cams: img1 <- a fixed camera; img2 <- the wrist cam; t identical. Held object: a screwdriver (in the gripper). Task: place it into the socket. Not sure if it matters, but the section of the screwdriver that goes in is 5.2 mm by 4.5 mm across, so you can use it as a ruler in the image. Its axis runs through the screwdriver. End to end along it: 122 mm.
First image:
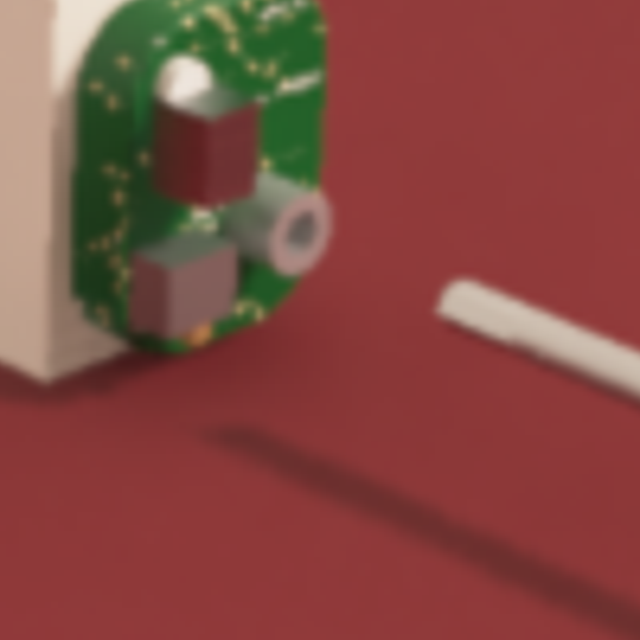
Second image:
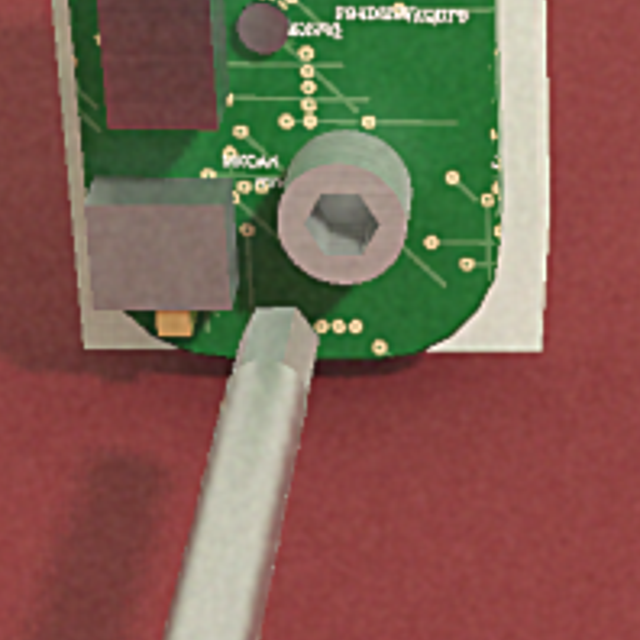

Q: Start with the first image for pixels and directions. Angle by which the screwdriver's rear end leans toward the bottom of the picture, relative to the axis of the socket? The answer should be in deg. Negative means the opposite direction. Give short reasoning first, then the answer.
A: Tip at (453, 302)
20 mm back along its center line: (599, 365)
If it were straight, that would be at (599, 365)
The difference has a component of 0.0 px toward the top of the picture
At about 9.84 px/mm, that's 0.0 / 9.84 = 0.0 mm
Its rear end leans asin(0.0 / 20) = 0° that way
Answer: 0

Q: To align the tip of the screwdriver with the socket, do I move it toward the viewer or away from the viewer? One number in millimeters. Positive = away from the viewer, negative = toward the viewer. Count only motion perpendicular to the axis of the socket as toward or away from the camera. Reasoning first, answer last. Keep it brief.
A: The first image: tip at (453, 302), socket at (301, 233)
The second image: tip at (280, 337), socket at (341, 224)
Let g be the gap along the axis, d the offset away from the first image's camera, and s the offset downward in the first image
s ≈ 0.3 mm
In the first image it looks 17.4 mm out along the axis: 0.79 g + 0.62 d = 17.4
In the second image it looks -2.5 mm across the axis (right is positive): 0.95 d - 0.3 s = -2.5
Solving: g = 24.0 mm, d = -2.5 mm
Answer: 2.5

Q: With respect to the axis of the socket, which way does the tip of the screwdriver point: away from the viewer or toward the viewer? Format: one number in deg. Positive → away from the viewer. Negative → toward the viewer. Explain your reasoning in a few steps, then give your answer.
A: If it were straight, the screwdriver would be seen about 54° from end-on
It's seen about 54° from end-on
Its rear end leans 54 - 54 = 0°
Answer: 0

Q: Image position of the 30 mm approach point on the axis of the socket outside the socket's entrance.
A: (510, 323)

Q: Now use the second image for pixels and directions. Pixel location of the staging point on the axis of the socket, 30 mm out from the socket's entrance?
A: (308, 387)

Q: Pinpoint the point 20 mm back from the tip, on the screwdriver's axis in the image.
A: (251, 461)

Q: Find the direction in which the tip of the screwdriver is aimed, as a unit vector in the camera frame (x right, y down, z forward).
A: [-0.08, -0.50, 0.86]

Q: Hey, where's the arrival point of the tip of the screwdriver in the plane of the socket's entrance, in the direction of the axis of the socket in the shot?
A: (309, 211)

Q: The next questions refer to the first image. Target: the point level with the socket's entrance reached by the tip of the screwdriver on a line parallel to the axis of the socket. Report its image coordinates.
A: (286, 231)

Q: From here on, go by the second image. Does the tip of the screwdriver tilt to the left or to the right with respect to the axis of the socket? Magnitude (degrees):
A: 0°
